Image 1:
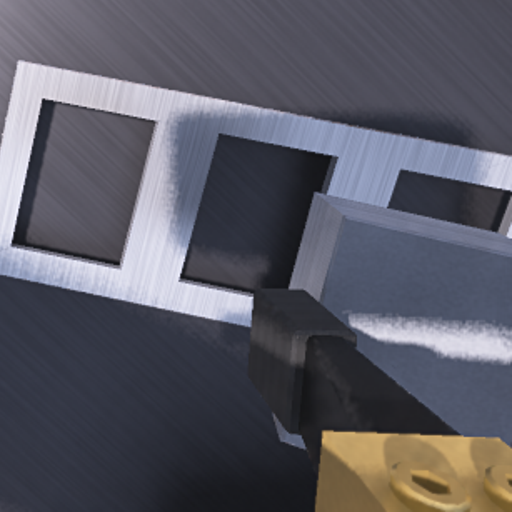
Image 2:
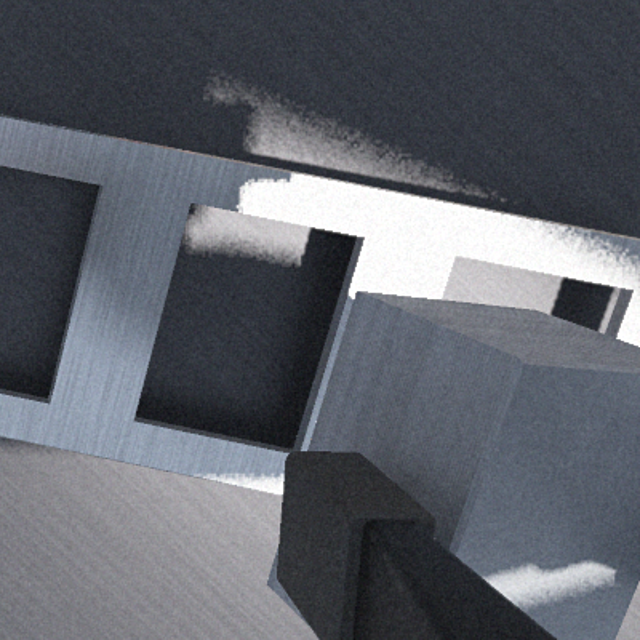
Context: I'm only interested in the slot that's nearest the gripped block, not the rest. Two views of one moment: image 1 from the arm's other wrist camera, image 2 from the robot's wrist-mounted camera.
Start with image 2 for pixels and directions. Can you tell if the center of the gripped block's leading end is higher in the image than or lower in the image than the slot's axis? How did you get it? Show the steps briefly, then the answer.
Leading end at (397, 445), slot at (246, 331)
Gap along the axis ≈ 52.1 mm
Pushed straight in, it lands at (247, 328)
Its miss has a component of 3.4 px up in the image
Scale that way ≈ 4.79 px/mm
Offset = 3.4 / 4.79 = 0.7 mm
So: higher
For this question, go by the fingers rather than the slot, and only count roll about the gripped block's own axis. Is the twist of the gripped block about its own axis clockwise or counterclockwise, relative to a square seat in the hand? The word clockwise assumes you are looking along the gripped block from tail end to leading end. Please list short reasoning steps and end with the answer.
Across its leading end, its midline runs from (353, 578) to (444, 302)
Square in the fingers, that would run from (376, 575) to (420, 302)
So it's rolled about 11° clockwise
So: clockwise
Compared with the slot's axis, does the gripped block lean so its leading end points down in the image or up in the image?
up
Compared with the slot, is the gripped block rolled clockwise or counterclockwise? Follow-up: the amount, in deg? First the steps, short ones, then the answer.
Across its leading end, its midline runs from (353, 578) to (444, 302)
Matched to the slot, that would run from (351, 578) to (447, 303)
So it's rolled about 1° counterclockwise
So: counterclockwise, 1°
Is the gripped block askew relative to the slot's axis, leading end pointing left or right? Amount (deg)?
left, 17°
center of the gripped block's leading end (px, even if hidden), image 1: (371, 311)
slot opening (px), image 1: (256, 221)
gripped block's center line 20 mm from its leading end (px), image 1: (411, 359)
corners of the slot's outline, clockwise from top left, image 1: (219, 133), (338, 156), (291, 305), (178, 281)
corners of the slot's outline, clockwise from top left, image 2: (190, 202), (365, 237), (299, 455), (133, 421)
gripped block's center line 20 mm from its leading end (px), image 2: (547, 537)
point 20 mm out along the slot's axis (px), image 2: (290, 367)
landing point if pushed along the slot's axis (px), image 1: (255, 223)
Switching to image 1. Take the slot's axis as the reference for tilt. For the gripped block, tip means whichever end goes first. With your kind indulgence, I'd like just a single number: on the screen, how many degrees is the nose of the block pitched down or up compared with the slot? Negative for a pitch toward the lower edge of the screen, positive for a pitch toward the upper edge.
-5°
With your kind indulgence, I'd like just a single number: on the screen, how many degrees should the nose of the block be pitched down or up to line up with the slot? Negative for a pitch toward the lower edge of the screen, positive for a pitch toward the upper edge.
+5°
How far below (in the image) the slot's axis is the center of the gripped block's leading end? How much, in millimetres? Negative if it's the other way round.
+0.7
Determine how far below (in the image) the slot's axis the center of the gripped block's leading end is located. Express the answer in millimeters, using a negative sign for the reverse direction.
+0.7
